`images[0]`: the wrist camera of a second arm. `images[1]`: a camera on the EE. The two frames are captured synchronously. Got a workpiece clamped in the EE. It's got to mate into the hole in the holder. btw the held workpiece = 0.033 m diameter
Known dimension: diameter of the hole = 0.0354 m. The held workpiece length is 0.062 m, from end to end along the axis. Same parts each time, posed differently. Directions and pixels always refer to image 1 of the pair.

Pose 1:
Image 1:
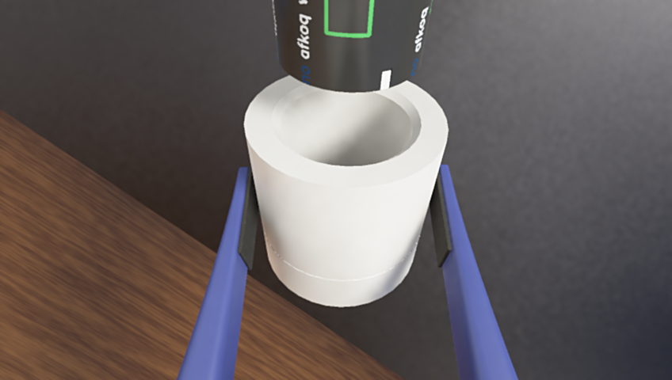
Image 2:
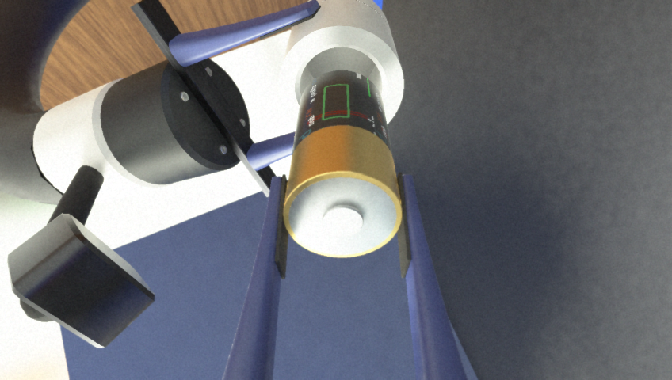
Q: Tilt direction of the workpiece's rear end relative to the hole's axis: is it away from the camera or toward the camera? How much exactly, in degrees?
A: 0 degrees

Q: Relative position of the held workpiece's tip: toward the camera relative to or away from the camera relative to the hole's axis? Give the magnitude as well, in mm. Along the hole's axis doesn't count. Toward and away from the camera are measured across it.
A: 0 mm

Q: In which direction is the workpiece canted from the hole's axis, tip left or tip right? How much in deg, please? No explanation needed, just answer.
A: 0 degrees
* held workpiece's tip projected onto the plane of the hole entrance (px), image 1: (346, 116)
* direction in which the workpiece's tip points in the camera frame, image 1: [-0.03, 0.69, 0.73]
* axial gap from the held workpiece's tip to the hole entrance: 17 mm

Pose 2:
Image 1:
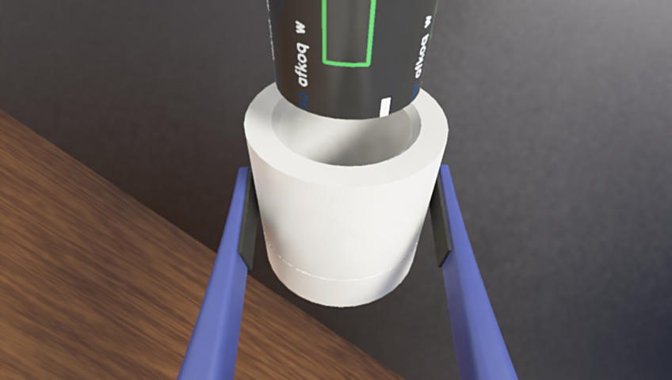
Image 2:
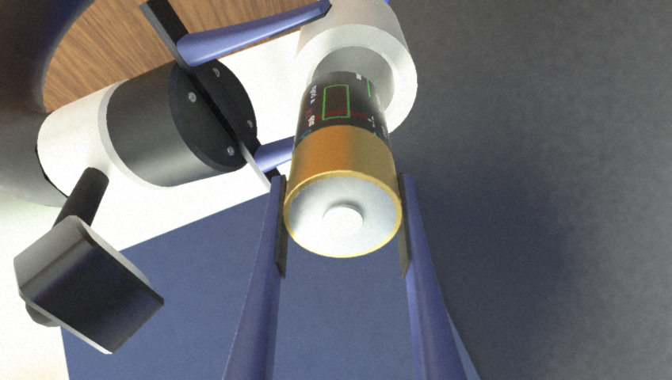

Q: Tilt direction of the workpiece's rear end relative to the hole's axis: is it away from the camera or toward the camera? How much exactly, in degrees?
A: 0 degrees

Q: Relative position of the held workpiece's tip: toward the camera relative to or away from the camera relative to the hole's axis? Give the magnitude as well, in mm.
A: toward, 5 mm

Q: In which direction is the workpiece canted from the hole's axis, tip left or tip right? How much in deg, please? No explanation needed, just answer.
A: 0 degrees
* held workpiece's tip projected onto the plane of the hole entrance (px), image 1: (346, 128)
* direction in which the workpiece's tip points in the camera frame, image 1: [-0.03, 0.69, 0.73]
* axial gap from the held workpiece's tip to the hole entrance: 14 mm
